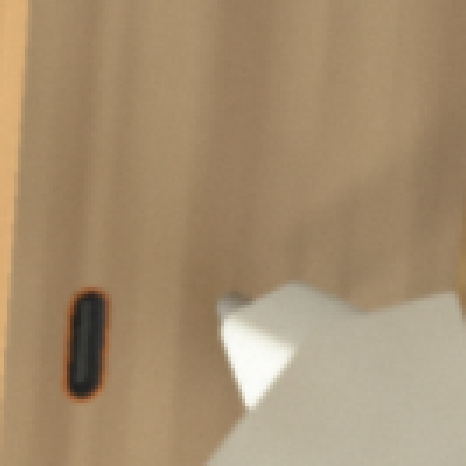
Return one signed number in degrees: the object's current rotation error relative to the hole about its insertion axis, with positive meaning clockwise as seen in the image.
-24
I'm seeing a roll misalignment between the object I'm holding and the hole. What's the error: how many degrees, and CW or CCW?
24° CCW
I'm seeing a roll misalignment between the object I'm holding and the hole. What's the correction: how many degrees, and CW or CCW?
24° CW
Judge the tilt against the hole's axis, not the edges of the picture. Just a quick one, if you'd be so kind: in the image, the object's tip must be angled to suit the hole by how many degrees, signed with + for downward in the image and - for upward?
-3°
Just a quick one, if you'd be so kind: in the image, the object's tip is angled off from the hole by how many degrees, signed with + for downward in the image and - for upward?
+3°
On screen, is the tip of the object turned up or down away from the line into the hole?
down
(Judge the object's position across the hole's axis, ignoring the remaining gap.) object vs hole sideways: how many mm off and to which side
12.2 mm, right
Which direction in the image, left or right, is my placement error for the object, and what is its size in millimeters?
Right, 12.2 mm
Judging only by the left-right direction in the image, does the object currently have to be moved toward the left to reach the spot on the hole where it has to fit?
Yes
